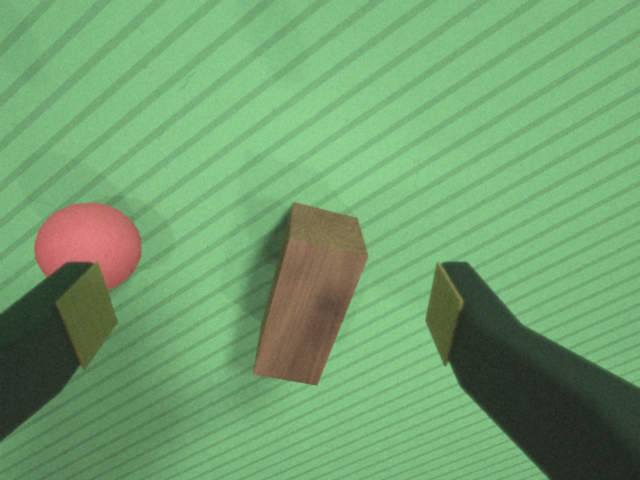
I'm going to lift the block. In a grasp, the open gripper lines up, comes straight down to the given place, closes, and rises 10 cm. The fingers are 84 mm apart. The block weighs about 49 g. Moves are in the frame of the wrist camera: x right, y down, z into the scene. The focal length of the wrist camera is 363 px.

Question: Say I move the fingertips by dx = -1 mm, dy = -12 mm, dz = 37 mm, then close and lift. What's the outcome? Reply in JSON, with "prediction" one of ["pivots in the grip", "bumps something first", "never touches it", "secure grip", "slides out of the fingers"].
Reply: {"prediction": "never touches it"}

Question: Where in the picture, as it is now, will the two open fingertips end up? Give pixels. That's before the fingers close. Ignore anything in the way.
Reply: (167, 245) and (398, 246)

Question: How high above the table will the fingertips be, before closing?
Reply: 38 mm

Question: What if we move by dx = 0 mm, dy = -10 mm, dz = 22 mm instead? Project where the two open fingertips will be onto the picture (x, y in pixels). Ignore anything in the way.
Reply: (148, 251) and (410, 251)

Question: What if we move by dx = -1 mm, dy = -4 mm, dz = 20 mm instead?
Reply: (141, 272) and (407, 271)

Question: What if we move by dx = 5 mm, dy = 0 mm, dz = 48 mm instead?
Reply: (193, 275) and (407, 275)
